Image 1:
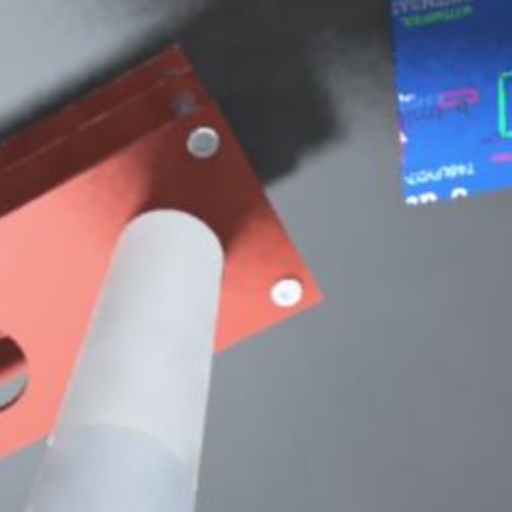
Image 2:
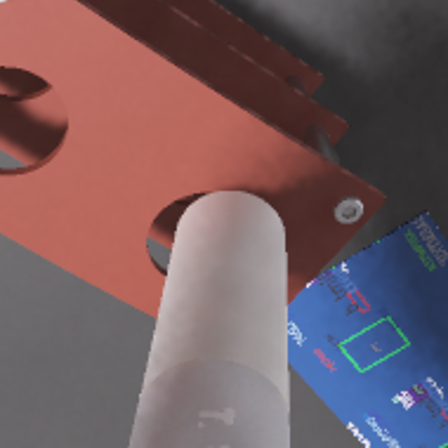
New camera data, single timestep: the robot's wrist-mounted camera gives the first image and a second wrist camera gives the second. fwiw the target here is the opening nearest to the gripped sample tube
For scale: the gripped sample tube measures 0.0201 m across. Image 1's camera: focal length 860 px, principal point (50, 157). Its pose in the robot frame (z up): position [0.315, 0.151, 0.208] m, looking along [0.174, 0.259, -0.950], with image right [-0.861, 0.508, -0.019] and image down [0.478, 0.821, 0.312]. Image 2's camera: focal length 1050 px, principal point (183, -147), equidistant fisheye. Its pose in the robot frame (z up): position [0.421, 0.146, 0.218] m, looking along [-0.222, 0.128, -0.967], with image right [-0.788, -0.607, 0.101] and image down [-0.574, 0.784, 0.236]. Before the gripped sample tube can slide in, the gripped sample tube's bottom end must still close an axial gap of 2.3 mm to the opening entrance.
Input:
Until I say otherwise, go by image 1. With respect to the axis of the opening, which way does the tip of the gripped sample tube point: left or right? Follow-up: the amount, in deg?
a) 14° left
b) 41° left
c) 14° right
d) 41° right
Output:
c
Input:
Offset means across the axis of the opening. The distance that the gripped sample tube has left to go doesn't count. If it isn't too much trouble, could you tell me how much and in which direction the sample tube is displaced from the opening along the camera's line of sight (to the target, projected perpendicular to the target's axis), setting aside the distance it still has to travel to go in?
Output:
4.7 mm toward the camera
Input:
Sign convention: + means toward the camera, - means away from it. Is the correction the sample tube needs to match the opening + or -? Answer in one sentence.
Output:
The correction is -.
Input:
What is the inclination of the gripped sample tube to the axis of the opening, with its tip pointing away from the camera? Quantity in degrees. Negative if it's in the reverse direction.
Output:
-2
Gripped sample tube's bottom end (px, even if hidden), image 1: (169, 254)
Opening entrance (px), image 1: (167, 273)
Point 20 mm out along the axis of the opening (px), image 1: (180, 324)
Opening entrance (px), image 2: (204, 240)
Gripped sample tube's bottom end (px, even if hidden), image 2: (230, 237)
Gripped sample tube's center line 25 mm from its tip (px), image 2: (224, 301)
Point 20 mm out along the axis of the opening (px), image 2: (218, 305)
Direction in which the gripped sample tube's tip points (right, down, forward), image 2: [0.08, -0.07, 0.99]
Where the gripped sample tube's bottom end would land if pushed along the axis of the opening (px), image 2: (229, 230)
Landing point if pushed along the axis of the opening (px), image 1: (168, 249)
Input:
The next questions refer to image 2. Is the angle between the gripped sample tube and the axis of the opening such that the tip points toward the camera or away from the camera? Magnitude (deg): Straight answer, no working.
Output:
Away, 11°
